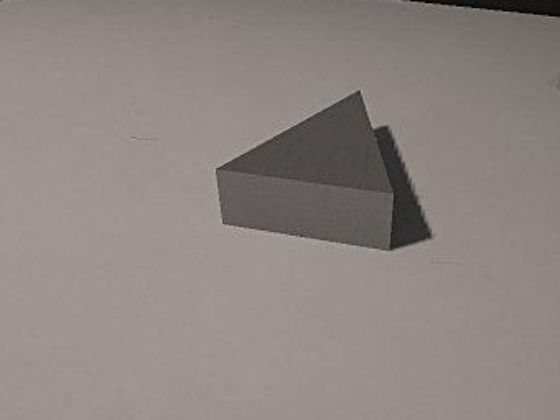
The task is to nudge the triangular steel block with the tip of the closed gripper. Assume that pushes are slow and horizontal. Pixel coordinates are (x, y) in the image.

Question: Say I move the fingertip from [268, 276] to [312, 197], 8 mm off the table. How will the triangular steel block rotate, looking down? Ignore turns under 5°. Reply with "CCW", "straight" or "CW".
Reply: straight
